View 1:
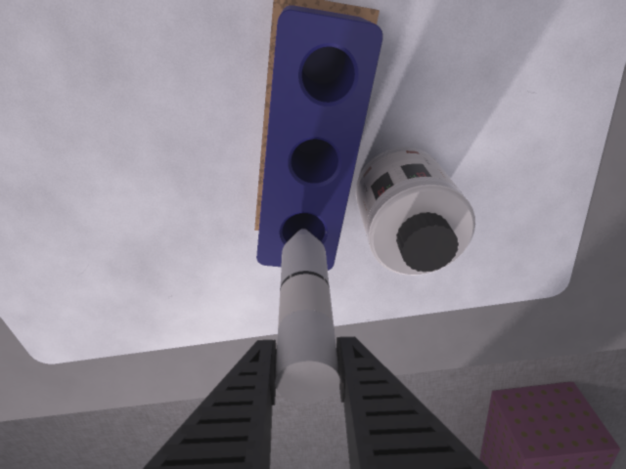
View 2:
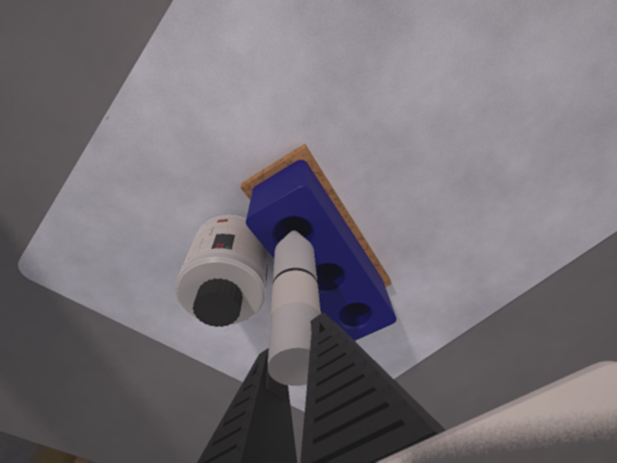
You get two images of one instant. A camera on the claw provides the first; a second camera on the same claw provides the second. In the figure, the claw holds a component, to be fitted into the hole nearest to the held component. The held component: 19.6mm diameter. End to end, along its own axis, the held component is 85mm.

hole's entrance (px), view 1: (303, 232)
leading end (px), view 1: (303, 233)
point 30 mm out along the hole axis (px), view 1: (304, 270)
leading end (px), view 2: (293, 234)
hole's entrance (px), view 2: (293, 234)
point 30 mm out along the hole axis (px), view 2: (294, 268)
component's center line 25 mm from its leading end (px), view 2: (294, 261)
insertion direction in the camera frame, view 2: [-0.05, -0.52, 0.85]
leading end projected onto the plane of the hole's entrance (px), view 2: (293, 234)
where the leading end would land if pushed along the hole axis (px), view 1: (303, 233)
